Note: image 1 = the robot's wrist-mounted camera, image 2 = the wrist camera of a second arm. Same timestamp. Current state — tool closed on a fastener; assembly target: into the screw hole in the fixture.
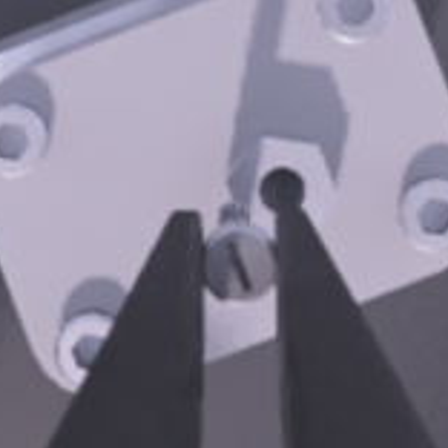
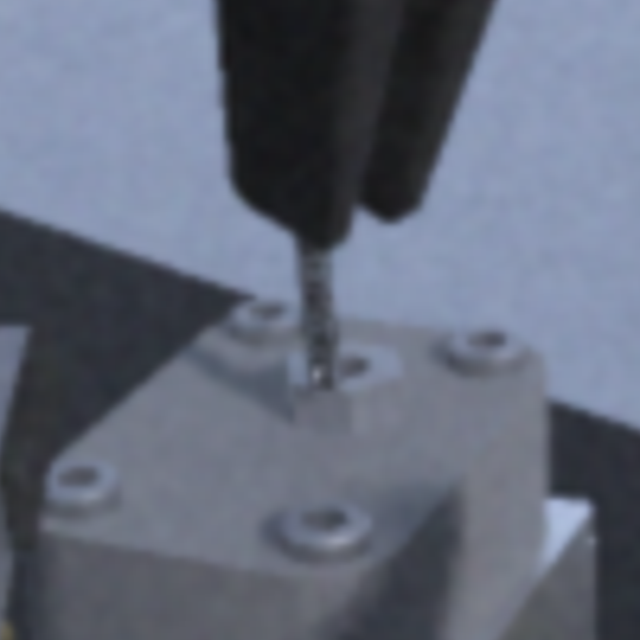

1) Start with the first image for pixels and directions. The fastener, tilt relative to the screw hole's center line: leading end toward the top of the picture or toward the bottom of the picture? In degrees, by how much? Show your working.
Leading end at [233, 217]
20 mm back along its center line: [238, 259]
If it were straight, that would be at [232, 284]
The difference has a component of 24.6 px toward the top of the picture
At about 13.32 px/mm, that's 24.6 / 13.32 = 1.8 mm
Its back end leans asin(1.8 / 20) = 5° that way, so its leading end points toward the bottom of the picture
Answer: Down, 5 degrees
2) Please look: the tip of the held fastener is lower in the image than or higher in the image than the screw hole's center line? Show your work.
Leading end at [233, 217], screw hole at [282, 190]
Gap along the axis ≈ 0.3 mm
Pushed straight in, it lands at [233, 216]
Its miss has a component of 25.5 px toward the bottom of the picture
Scale that way ≈ 10.94 px/mm
Offset = 25.5 / 10.94 = 2.3 mm
Answer: Lower
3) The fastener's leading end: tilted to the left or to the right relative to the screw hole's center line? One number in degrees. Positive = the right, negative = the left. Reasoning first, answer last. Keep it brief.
Leading end at [233, 217]
20 mm back along its center line: [238, 259]
If it were straight, that would be at [232, 284]
The difference has a component of 5.9 px to the right
At about 13.25 px/mm, that's 5.9 / 13.25 = 0.4 mm
Its back end leans asin(0.4 / 20) = 1° that way, so its leading end points to the left
Answer: -1
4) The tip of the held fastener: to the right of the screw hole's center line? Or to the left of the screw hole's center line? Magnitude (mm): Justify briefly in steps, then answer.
Leading end at [233, 217], screw hole at [282, 190]
Gap along the axis ≈ 0.3 mm
Pushed straight in, it lands at [233, 216]
Its miss has a component of 48.9 px to the left
Scale that way ≈ 10.89 px/mm
Offset = 48.9 / 10.89 = 4.5 mm
Answer: Left, 4.5 mm
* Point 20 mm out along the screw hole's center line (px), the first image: [291, 251]
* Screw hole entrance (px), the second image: [344, 366]
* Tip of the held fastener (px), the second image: [325, 388]
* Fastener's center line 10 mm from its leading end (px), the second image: [314, 271]
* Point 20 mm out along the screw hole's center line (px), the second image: [333, 138]
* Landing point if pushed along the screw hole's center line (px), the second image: [325, 391]
